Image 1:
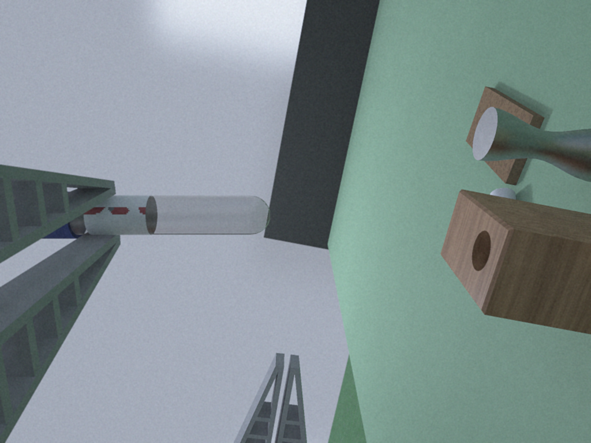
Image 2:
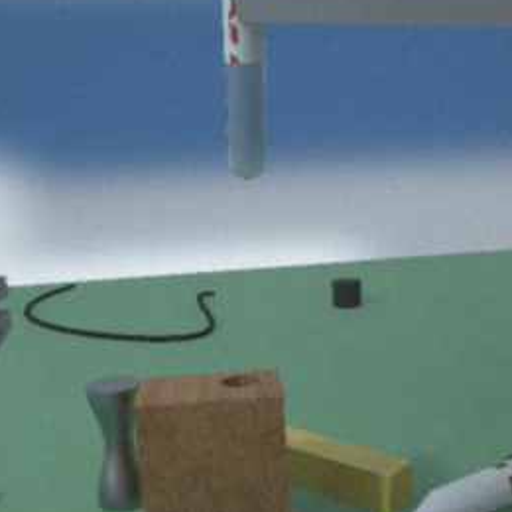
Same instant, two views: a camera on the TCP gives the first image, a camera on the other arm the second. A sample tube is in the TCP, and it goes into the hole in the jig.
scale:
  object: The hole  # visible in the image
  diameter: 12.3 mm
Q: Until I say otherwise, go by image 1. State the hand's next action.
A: Tilt the sample tube's tail end 11° toward the top of the picture, pivoting on its tip. Move the sample tube 1.2 mm toward the top of the picture and 6.1 mm to the far side. Then push it straight in.
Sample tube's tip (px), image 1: (270, 215)
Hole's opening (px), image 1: (481, 250)
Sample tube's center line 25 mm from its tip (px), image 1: (181, 215)
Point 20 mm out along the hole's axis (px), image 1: (415, 238)
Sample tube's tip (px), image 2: (247, 178)
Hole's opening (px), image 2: (240, 381)
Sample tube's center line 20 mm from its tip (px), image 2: (246, 109)
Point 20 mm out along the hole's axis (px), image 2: (236, 320)
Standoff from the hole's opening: 63.6 mm
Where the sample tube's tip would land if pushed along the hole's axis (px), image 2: (259, 379)
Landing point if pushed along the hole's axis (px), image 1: (489, 256)
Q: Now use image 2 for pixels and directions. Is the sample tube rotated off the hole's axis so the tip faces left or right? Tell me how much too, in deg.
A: 2° left
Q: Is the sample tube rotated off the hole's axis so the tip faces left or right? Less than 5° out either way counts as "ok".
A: ok
